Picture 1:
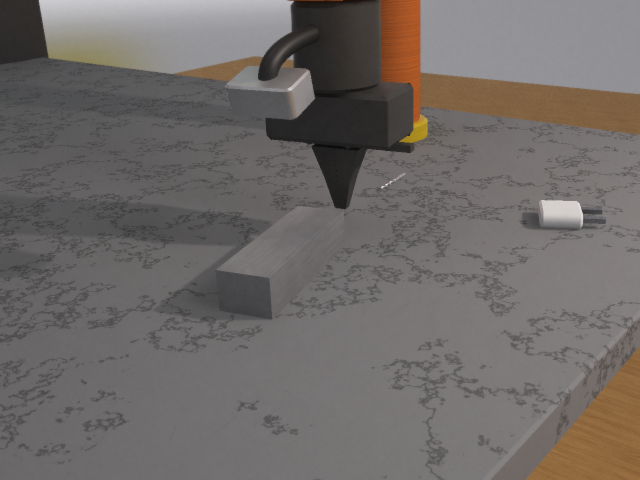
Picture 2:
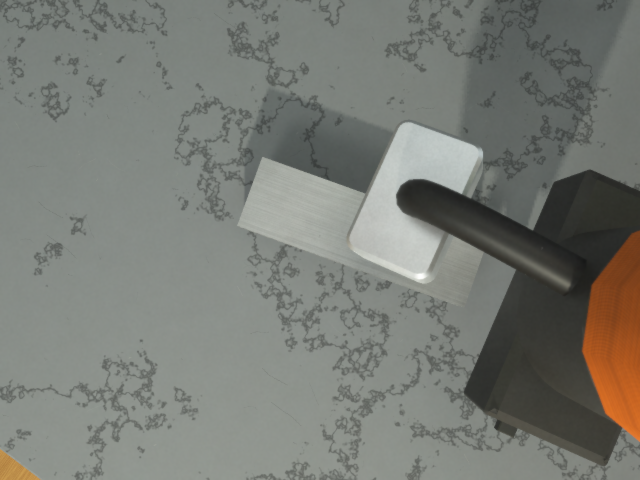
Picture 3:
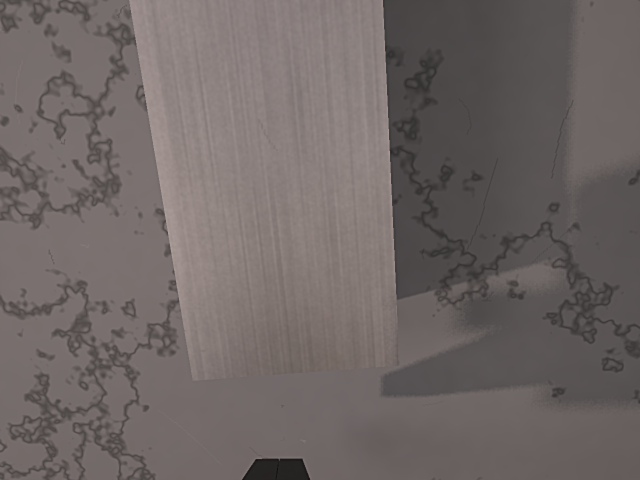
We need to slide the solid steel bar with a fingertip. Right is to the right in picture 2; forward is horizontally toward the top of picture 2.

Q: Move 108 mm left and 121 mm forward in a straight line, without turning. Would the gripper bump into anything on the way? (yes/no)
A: yes
